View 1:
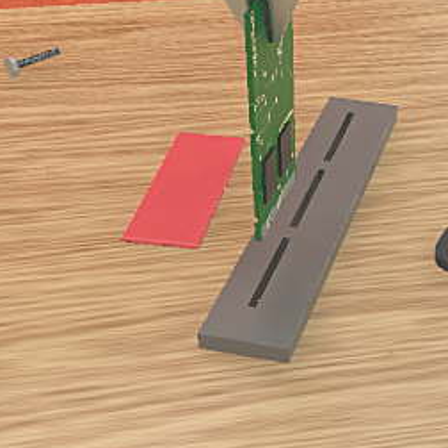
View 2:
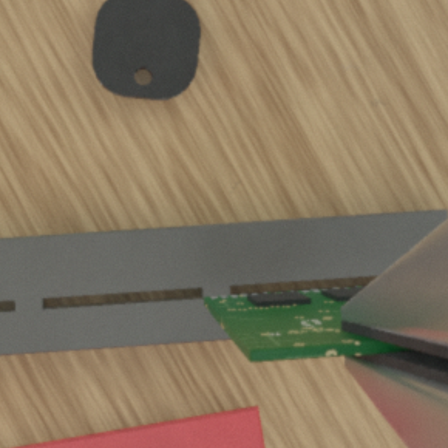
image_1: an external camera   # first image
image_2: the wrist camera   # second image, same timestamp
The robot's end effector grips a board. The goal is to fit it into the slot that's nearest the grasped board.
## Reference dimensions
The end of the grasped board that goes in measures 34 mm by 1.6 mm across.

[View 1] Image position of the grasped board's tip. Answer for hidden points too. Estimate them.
(276, 208)
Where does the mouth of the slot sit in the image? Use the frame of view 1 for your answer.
(270, 270)
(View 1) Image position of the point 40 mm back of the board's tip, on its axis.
(271, 74)
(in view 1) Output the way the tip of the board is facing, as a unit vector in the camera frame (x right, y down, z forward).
[-0.04, 0.74, 0.67]
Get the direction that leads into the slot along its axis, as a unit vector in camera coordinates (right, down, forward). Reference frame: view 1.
[-0.03, 0.74, 0.67]
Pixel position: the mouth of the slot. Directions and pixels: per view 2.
(309, 285)
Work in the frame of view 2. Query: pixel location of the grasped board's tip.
(288, 295)
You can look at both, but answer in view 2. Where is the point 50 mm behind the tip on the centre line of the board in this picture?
(358, 332)
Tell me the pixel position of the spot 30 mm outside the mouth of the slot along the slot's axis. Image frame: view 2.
(345, 301)
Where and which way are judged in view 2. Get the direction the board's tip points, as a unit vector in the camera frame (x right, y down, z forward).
[-0.02, 0.03, 1.00]
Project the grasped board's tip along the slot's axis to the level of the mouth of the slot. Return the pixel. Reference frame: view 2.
(274, 287)
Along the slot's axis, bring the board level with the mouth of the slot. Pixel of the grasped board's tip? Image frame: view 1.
(278, 256)
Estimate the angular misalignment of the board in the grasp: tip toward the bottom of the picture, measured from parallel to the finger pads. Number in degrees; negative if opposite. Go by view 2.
0
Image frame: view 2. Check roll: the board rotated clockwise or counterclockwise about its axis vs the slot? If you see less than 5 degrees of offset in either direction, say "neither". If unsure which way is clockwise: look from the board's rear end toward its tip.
neither
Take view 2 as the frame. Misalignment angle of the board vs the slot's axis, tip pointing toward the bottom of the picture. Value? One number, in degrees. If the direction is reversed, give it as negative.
0
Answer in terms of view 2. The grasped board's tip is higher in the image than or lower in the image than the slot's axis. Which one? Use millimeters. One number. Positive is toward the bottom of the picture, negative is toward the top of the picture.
0.4
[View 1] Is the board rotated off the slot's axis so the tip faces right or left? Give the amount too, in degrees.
0 degrees
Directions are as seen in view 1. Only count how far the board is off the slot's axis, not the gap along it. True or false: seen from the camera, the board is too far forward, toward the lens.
False
